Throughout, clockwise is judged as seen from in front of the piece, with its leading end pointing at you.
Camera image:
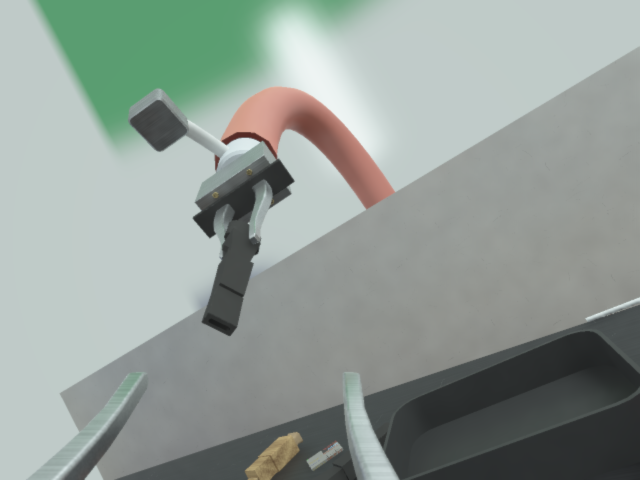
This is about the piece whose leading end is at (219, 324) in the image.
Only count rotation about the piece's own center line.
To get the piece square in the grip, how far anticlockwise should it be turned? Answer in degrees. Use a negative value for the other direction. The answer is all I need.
-23
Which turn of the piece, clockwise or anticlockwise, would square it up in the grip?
Clockwise
